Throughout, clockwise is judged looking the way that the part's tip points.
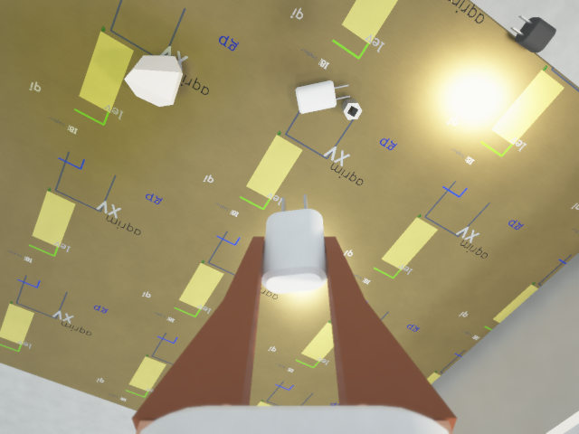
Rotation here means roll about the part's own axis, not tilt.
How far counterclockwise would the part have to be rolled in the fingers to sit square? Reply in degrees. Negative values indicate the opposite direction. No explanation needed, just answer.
-10
